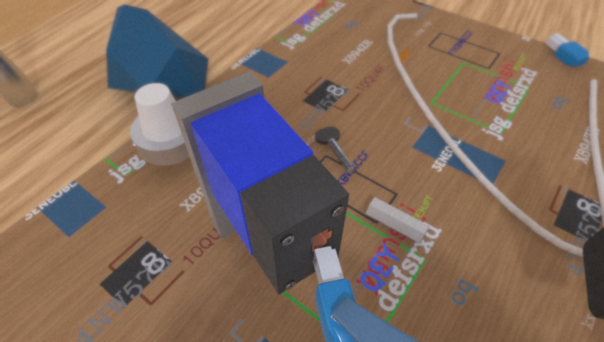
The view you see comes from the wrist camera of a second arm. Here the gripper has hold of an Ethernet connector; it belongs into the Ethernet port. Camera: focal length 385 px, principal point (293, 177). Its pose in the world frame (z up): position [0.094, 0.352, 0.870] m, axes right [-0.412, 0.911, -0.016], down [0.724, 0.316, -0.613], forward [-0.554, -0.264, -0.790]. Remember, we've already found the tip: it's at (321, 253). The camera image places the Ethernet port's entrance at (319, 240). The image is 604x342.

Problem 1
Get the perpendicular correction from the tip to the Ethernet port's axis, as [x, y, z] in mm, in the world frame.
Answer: [-0.1, 0.1, 7.9]
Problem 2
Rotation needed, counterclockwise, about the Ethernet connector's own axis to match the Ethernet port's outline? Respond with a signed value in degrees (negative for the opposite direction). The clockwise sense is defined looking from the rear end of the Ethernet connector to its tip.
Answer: +1
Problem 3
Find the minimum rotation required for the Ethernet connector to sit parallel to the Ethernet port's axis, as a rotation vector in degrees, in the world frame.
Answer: [2, -1, 21]
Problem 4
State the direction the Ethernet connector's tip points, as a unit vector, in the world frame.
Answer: [-0.81, -0.59, 0.03]
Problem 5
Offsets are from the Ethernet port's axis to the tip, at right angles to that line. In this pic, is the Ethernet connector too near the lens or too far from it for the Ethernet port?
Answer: Too far
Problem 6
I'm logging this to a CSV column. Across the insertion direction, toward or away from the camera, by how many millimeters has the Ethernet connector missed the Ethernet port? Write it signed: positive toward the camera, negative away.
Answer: -7.5
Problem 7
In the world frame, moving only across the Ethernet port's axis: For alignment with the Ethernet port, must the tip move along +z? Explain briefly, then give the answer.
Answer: Move right ≈ 2.6 mm, along [-0.80, 0.51, 0.32]
Move farther from the camera ≈ -7.5 mm, along [-0.27, 0.17, -0.95]
z: 2.6 × 0.32 + -7.5 × -0.95 = 8.0 mm
Answer: yes
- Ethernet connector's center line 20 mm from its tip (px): (334, 301)
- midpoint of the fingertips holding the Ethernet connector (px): (338, 315)
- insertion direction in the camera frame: [-0.54, -0.66, 0.52]
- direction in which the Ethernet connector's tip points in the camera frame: [-0.21, -0.79, 0.58]
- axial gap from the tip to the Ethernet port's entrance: 1.9 mm
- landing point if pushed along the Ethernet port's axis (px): (318, 250)
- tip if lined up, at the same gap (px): (322, 244)
